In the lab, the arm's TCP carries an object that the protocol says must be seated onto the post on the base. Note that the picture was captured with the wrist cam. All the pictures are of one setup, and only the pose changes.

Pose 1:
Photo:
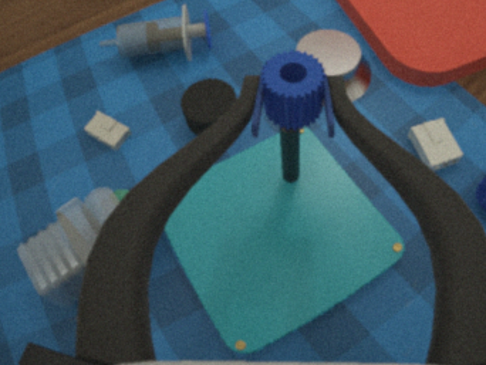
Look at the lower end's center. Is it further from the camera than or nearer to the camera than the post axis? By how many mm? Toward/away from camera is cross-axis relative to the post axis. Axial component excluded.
0.2 mm further

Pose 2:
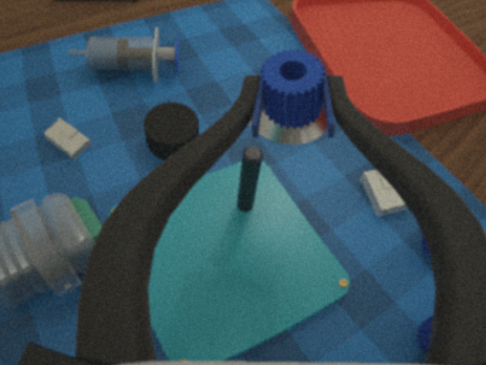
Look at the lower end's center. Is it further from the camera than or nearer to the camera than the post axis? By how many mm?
6.0 mm further

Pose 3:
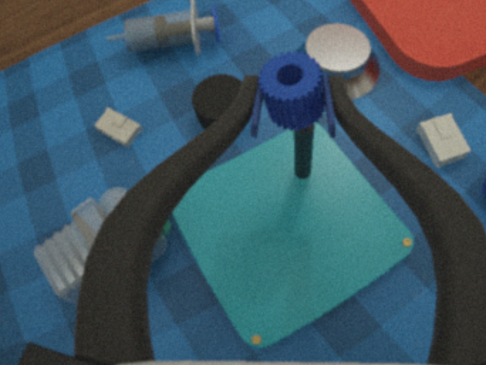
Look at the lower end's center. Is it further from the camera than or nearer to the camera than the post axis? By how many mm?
0.0 mm

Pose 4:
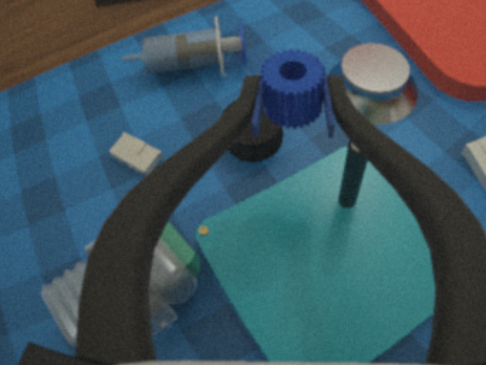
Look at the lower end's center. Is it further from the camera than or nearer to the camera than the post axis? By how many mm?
13.5 mm further

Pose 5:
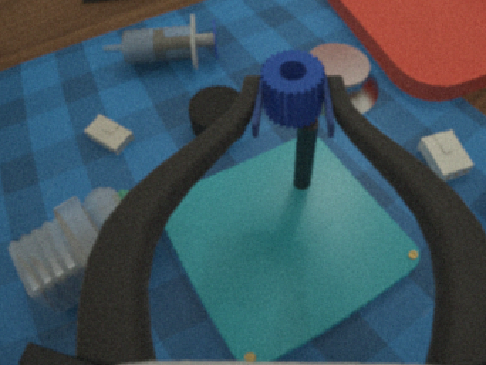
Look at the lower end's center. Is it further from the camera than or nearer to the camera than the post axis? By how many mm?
0.2 mm further

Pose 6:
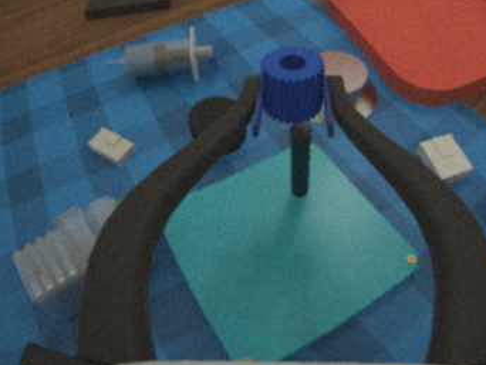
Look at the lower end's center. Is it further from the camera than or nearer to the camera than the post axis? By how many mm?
0.0 mm

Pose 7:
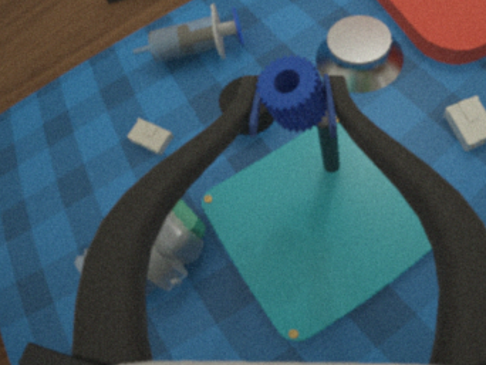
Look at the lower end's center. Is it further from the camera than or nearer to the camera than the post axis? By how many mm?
0.9 mm nearer

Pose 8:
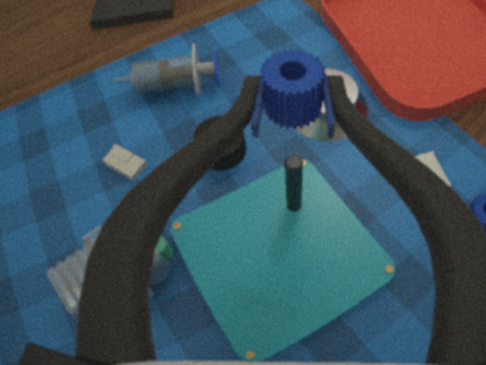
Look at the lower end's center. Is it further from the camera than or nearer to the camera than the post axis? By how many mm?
0.0 mm
